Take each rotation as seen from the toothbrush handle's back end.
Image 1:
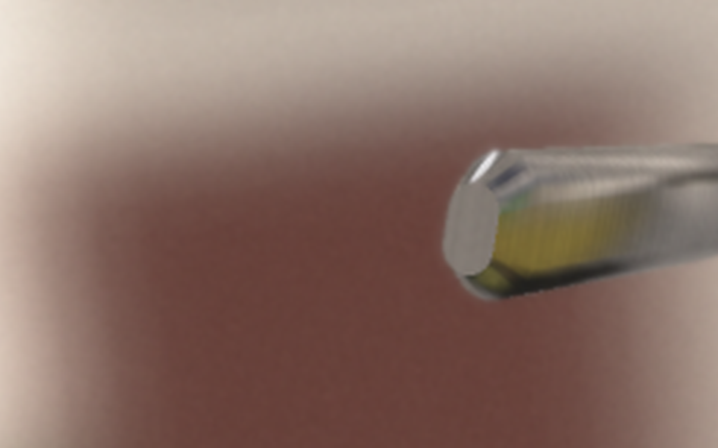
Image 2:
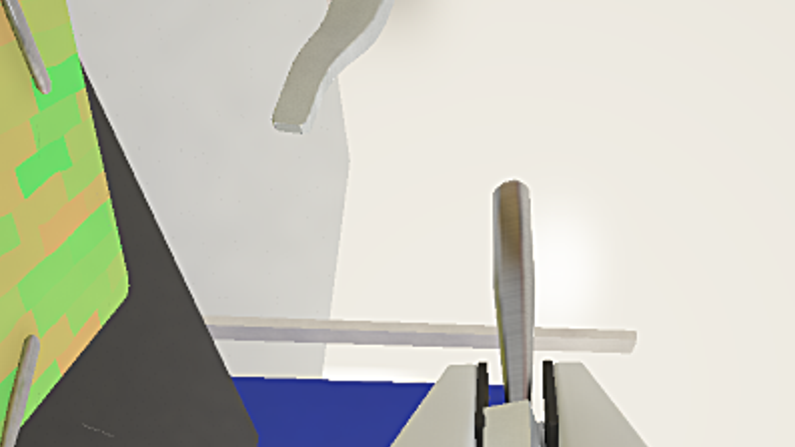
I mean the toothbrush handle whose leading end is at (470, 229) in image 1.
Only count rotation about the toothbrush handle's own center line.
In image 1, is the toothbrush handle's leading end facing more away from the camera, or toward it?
toward
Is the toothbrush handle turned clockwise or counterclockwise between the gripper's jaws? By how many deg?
counterclockwise, 13.2°
